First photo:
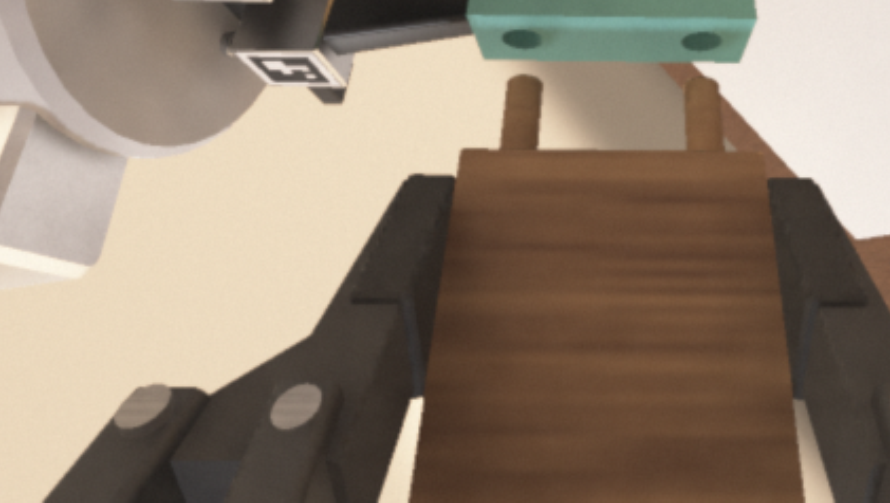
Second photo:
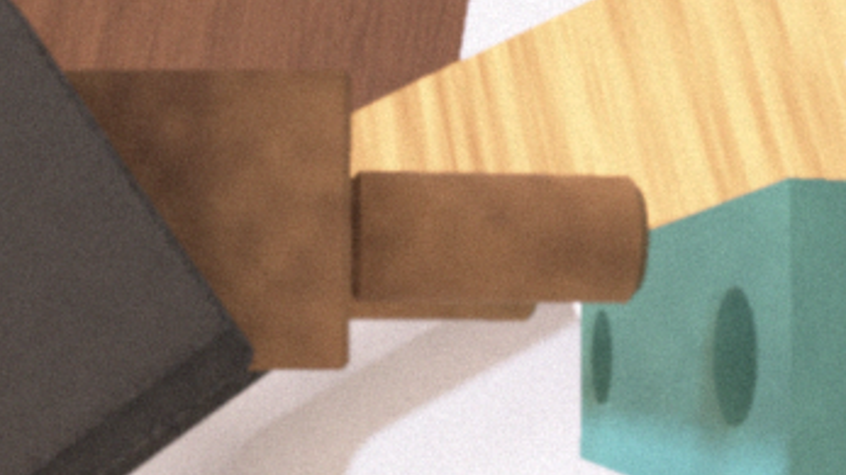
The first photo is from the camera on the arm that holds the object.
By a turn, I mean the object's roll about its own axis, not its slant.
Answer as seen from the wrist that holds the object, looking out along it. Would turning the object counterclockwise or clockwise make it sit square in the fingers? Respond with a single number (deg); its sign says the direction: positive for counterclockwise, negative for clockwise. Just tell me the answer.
0
